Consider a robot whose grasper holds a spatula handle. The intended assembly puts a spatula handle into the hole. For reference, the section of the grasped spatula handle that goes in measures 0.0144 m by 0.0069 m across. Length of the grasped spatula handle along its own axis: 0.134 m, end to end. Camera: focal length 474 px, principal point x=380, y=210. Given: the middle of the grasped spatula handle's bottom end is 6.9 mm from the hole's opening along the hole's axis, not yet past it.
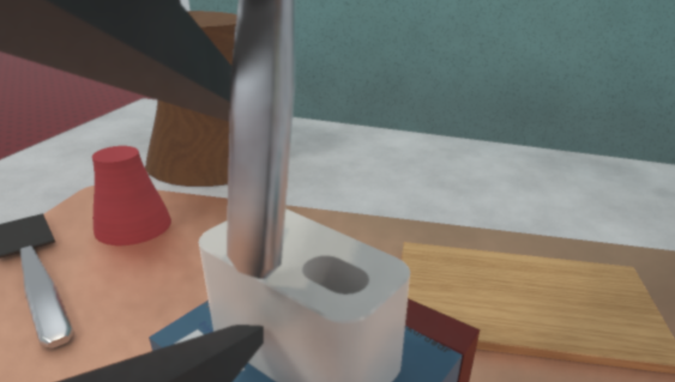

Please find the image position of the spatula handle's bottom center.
x=253, y=271
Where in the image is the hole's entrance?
x=335, y=273
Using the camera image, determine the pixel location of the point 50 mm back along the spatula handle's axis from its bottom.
x=263, y=66
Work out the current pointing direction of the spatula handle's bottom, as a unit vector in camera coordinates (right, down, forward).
[-0.15, 0.91, 0.39]
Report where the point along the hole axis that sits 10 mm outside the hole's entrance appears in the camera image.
x=335, y=243
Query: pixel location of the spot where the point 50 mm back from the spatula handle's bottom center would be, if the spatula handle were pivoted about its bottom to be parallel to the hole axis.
x=231, y=68
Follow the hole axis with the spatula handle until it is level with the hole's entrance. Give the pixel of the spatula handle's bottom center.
x=255, y=293
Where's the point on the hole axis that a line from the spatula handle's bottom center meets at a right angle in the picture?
x=335, y=253
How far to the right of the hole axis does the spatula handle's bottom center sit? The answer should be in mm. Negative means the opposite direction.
-21.1
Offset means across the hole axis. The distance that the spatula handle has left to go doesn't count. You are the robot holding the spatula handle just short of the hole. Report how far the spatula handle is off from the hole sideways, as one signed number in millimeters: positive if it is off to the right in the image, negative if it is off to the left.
-21.1 mm
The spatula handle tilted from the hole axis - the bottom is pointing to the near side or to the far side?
near side
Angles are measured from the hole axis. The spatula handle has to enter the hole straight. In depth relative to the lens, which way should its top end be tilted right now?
Toward the lens
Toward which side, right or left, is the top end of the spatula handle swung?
right
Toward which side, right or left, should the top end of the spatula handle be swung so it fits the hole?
left
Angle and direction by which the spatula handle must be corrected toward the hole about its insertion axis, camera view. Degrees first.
15° clockwise
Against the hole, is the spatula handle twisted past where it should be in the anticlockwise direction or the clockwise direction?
anticlockwise
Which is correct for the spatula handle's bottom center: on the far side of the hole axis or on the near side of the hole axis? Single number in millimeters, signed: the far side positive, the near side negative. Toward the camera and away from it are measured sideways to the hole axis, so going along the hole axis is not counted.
-5.7
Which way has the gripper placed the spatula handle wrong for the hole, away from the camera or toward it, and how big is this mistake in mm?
Toward the camera, 5.7 mm.
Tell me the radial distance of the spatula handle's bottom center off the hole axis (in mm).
21.8 mm
